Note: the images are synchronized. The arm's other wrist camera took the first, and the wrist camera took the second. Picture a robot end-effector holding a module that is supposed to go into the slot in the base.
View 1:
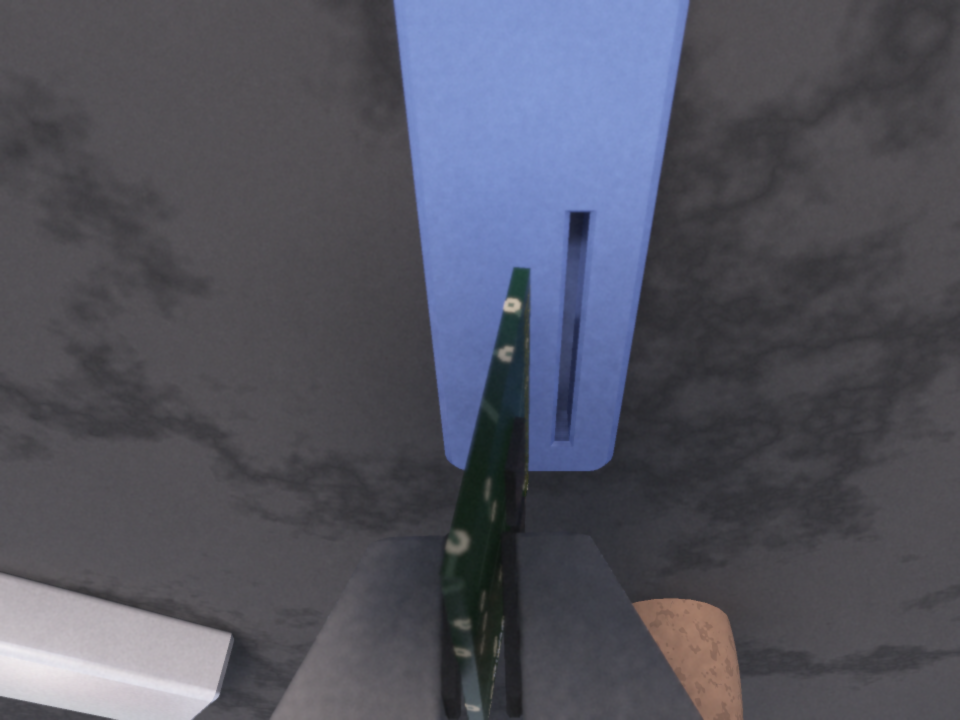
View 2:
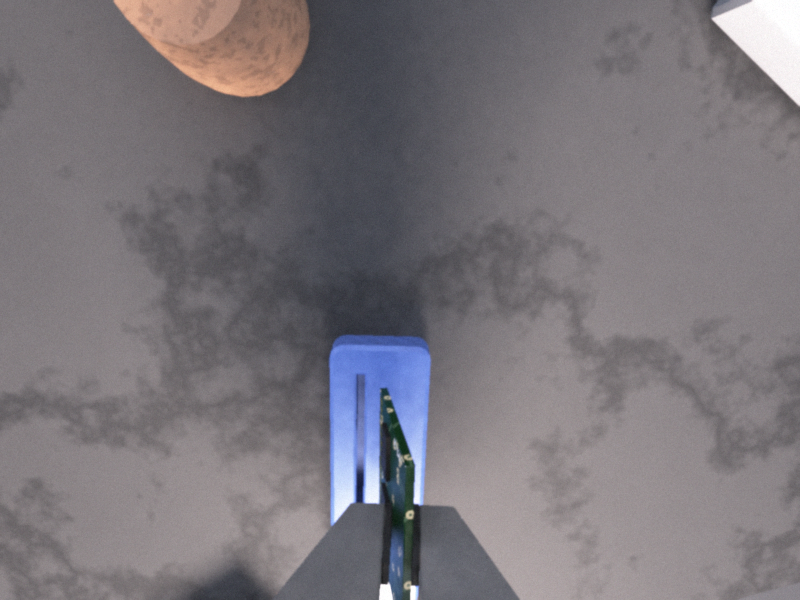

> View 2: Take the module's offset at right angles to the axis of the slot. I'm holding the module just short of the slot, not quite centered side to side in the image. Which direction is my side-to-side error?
Rightward.

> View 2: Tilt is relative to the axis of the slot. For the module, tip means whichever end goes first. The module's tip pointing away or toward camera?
away

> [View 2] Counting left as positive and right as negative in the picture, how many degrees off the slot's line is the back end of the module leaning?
-9.2°
